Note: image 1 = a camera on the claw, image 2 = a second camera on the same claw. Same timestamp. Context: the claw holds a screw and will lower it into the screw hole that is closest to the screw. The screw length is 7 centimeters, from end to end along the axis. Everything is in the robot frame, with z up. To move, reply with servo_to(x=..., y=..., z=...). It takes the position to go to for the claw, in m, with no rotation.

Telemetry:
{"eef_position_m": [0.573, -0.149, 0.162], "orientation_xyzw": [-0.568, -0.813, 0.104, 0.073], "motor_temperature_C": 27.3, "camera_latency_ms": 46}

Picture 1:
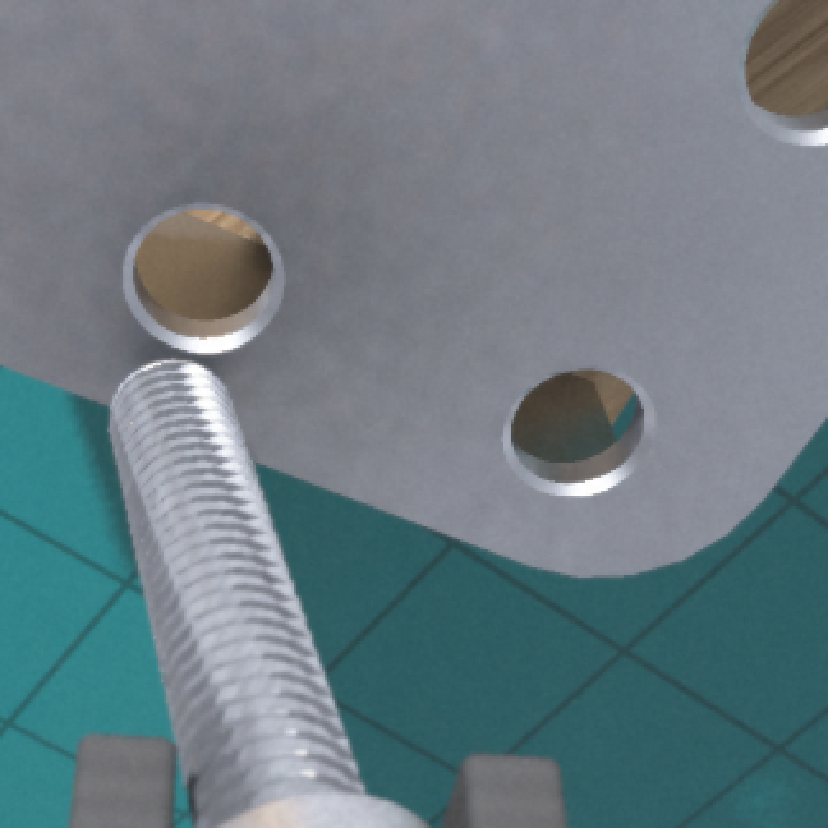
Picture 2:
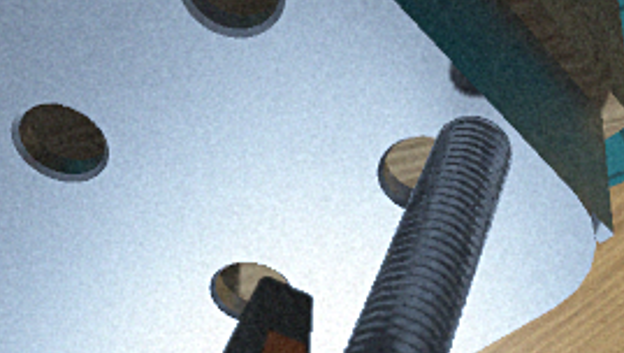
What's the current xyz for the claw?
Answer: [0.573, -0.149, 0.162]

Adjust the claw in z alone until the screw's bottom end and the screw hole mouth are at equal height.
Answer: servo_to(x=0.573, y=-0.149, z=0.157)
